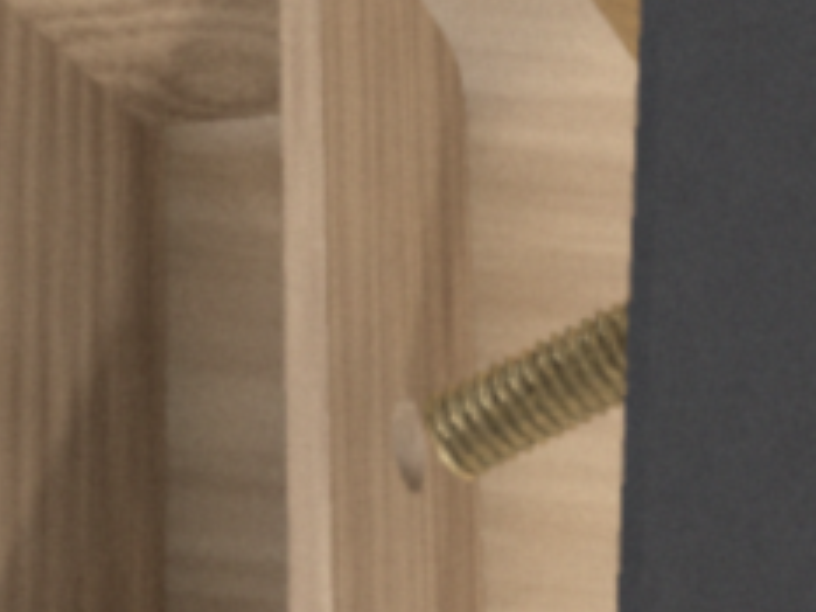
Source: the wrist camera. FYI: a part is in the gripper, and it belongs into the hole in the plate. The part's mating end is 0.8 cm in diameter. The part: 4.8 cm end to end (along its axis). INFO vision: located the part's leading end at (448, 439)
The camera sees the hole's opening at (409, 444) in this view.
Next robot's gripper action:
Tilt the part's back end 20° toward the bottom of the picture and 7° away from the viewer, pivoting on its tip. Then guide it straight in.
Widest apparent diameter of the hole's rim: 100 px
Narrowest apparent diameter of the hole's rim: 30 px
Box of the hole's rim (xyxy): [392, 394, 425, 493]
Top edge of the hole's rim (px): (403, 394)
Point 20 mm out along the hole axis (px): (648, 421)
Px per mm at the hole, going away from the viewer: 3.7
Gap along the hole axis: 3 mm
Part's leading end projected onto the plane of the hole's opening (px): (409, 443)
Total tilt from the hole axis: 21°
